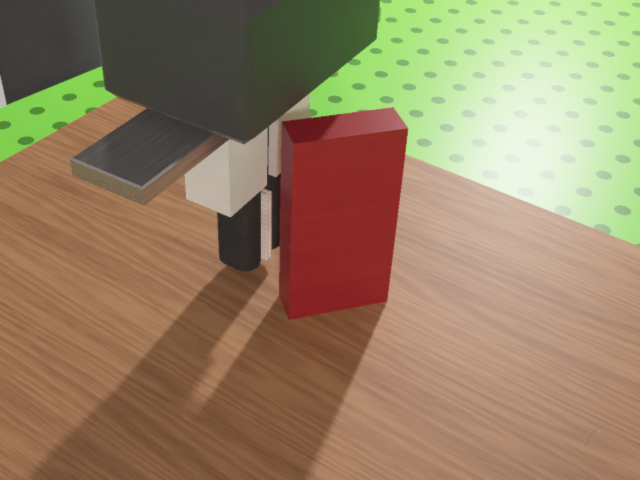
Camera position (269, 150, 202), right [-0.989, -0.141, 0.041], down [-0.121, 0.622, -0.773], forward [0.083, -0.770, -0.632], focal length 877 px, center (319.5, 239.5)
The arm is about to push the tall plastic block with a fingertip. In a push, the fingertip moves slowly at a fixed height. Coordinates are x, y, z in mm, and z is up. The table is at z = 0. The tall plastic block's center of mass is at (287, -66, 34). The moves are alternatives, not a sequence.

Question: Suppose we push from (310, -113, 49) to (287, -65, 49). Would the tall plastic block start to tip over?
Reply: Yes.

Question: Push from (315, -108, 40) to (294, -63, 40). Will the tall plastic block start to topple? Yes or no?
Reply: Yes
